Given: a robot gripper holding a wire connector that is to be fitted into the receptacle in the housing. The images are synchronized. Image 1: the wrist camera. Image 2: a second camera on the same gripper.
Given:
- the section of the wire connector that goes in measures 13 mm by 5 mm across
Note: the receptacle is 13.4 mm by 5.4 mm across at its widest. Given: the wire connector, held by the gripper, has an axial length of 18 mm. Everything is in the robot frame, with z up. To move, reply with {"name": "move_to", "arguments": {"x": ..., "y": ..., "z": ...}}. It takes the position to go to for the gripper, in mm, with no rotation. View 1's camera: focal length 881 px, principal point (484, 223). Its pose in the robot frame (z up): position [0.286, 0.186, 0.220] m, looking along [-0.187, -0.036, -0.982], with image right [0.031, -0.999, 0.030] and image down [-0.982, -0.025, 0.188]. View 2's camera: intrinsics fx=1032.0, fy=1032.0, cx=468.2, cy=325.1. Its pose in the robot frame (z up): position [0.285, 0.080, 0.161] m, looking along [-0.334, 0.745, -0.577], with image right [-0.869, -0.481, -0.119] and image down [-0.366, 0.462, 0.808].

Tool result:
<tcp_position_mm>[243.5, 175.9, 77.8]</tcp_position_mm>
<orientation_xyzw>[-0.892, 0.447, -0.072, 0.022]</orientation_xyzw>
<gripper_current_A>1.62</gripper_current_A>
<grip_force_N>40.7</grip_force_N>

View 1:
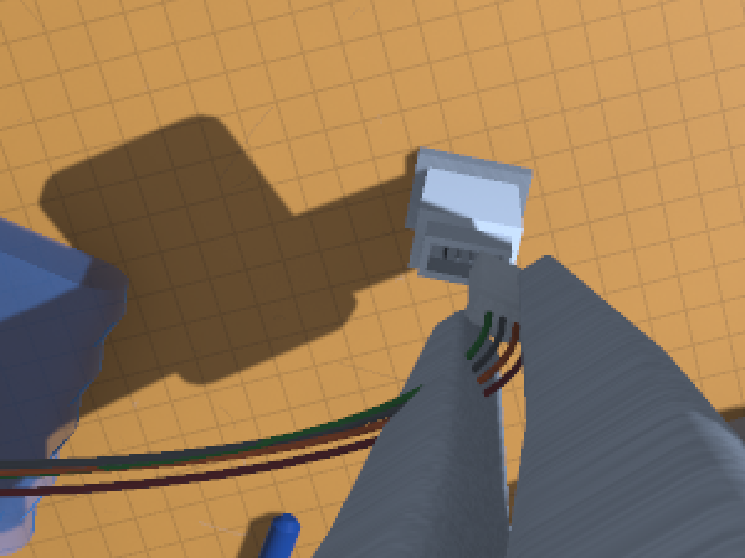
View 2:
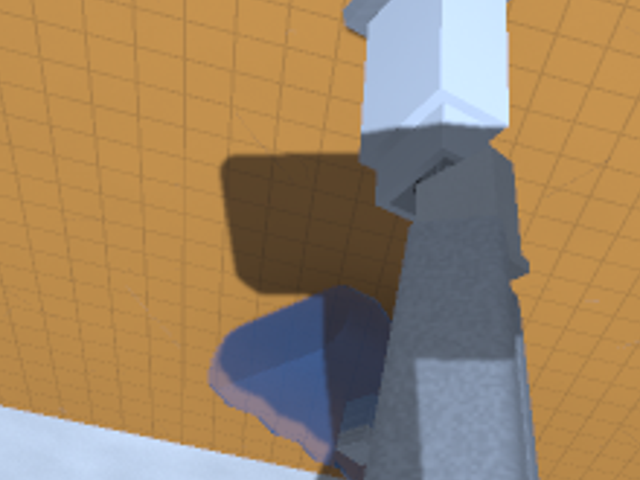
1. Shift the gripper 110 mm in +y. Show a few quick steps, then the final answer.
Now at [243.5, 175.9, 77.8]
Move by [0.0, 110.0, 0.0]
x: 243.5 + 0.0 = 243.5
y: 175.9 + 110.0 = 285.9
z: 77.8 + 0.0 = 77.8
Answer: {"name": "move_to", "arguments": {"x": 243.5, "y": 285.9, "z": 77.8}}

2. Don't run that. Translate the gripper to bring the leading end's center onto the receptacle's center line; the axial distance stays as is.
{"name": "move_to", "arguments": {"x": 244.5, "y": 183.8, "z": 77.7}}
